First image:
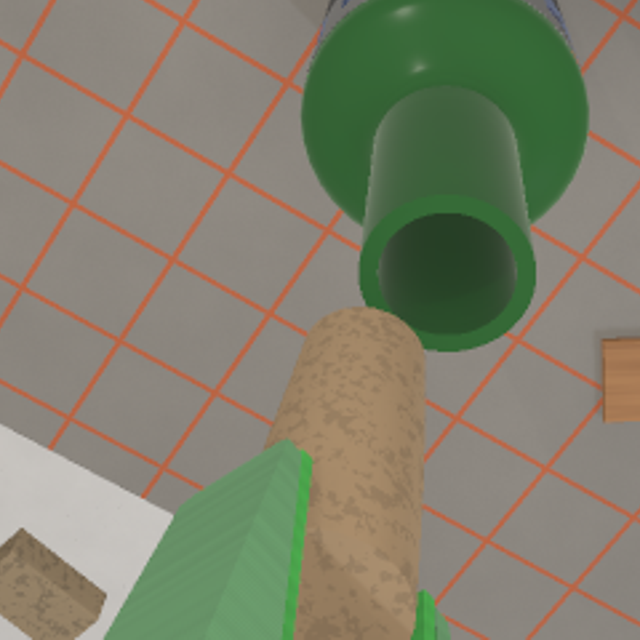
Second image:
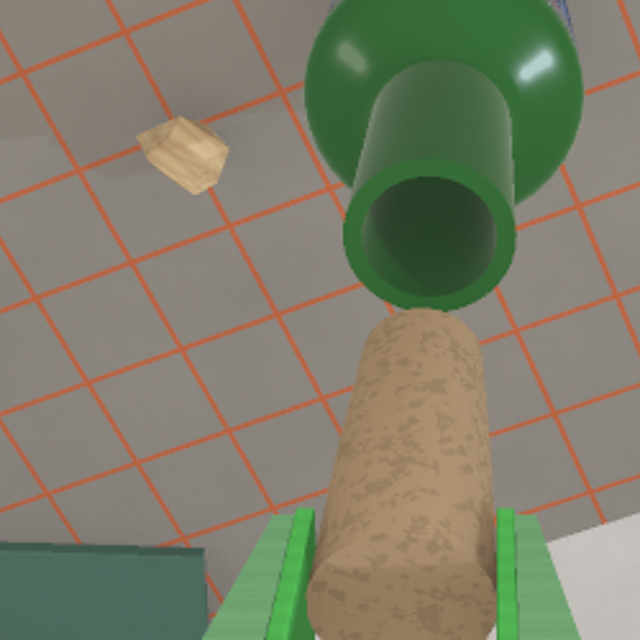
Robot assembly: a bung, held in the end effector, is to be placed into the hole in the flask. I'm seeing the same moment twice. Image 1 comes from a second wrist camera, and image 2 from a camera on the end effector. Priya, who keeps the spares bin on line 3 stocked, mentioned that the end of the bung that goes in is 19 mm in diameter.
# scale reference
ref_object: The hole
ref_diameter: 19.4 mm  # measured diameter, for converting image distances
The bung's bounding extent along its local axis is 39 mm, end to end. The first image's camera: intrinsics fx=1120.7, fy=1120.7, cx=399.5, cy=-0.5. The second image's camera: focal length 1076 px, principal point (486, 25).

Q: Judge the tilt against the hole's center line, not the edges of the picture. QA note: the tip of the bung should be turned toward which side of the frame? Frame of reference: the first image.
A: Left
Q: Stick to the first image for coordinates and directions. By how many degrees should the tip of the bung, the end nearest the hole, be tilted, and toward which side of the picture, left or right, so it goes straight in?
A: 3.5° to the left
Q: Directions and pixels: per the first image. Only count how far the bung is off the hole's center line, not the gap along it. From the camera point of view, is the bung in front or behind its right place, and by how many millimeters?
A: Behind, 7.5 mm
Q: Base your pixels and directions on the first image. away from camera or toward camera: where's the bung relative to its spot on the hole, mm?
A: away from camera, 7.5 mm
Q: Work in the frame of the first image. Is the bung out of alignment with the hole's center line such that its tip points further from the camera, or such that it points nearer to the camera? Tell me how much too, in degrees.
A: Nearer, 2.6 degrees
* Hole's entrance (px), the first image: (447, 275)
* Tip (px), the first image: (363, 359)
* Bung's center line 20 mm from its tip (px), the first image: (342, 469)
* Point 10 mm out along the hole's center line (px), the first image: (447, 315)
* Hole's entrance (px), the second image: (429, 237)
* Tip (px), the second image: (422, 357)
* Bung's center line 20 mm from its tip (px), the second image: (413, 467)
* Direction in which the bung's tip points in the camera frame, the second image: [0.00, -0.38, 0.92]
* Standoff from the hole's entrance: 9.7 mm
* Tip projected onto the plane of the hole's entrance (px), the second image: (426, 317)
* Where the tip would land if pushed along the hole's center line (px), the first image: (368, 318)
